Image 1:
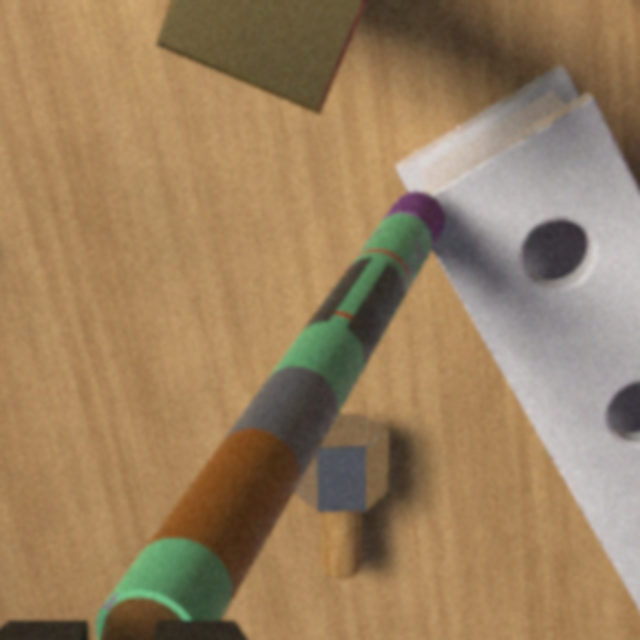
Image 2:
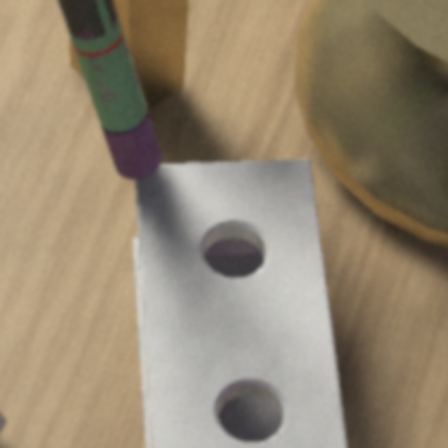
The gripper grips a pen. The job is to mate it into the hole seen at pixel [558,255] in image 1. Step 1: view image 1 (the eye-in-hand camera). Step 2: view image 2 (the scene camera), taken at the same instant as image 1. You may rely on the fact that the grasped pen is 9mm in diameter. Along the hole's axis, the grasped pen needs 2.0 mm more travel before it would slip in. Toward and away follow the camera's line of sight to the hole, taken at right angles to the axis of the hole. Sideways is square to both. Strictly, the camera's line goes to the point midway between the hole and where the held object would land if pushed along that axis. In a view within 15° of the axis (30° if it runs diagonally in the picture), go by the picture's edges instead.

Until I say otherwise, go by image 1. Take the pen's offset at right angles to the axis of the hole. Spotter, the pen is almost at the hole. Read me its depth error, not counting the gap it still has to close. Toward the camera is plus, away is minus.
+16.8 mm

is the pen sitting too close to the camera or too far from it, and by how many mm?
too close to the camera, 16.8 mm

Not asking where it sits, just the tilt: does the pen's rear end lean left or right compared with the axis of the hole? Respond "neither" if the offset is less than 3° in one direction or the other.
left

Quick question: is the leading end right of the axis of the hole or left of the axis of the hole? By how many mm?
17.6 mm left

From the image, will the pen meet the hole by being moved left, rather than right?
No

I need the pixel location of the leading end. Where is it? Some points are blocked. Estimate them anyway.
x=418, y=217

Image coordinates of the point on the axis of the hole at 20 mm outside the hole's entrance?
x=581, y=295

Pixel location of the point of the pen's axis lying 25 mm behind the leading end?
x=388, y=264

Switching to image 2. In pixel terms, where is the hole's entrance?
x=235, y=249

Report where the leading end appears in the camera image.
x=139, y=165

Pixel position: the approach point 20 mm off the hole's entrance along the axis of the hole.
x=241, y=186

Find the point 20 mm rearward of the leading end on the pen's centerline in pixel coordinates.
x=114, y=89

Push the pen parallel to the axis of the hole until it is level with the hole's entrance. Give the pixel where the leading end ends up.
x=139, y=171

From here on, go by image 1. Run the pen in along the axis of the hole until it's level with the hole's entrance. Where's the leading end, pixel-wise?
x=417, y=214
